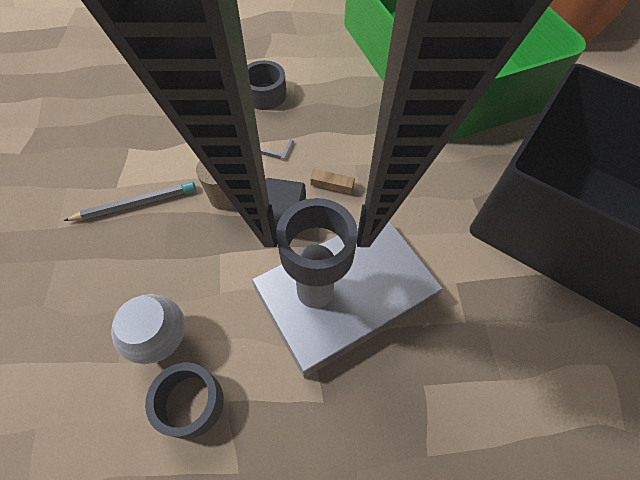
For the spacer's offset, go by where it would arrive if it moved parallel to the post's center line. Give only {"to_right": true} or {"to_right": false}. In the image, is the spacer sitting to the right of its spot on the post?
{"to_right": true}
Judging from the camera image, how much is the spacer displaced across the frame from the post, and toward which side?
1 mm toward the right
